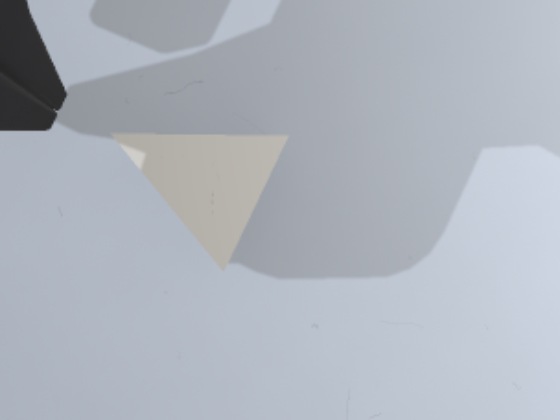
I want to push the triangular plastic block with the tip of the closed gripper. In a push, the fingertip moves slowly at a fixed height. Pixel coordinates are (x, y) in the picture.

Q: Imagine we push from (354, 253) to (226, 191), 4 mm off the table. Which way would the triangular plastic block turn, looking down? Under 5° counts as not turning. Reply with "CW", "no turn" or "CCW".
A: no turn
